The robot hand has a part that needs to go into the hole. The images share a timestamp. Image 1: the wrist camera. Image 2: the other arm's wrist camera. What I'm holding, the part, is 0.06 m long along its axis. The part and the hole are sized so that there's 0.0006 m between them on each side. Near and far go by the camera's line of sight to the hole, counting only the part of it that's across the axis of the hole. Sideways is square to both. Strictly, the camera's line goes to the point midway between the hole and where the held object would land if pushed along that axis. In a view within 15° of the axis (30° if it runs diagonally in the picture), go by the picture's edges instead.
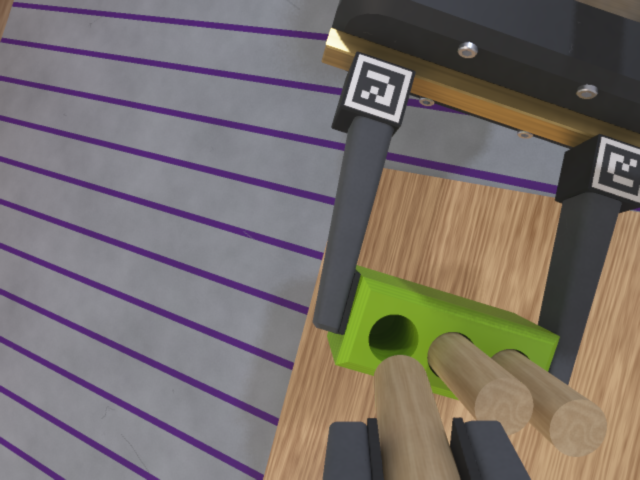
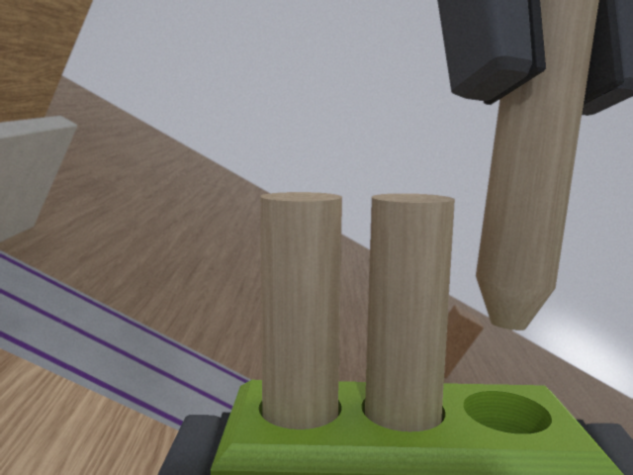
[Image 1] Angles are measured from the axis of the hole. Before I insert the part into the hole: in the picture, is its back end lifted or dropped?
Dropped

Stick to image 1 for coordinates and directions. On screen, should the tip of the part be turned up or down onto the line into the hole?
down

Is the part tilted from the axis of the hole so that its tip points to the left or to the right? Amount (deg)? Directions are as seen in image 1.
Right, 7 degrees

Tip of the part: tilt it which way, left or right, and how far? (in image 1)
7° to the left

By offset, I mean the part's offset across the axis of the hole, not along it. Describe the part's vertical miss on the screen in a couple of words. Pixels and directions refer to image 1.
Too far down

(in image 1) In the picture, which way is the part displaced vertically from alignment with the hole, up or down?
Down
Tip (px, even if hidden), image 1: (397, 367)
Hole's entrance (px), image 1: (393, 339)
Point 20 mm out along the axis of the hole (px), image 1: (412, 364)
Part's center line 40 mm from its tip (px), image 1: (418, 473)
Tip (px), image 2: (508, 325)
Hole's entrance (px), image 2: (506, 410)
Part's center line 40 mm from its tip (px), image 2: (546, 57)
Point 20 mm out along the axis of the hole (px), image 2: (517, 281)
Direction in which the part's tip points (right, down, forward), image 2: [-0.11, 0.99, 0.08]
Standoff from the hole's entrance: 12.1 mm
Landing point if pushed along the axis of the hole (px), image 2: (501, 399)
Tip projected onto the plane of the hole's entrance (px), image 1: (387, 351)

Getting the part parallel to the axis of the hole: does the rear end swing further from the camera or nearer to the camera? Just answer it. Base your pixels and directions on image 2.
Nearer

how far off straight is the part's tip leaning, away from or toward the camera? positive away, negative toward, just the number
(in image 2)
-8°
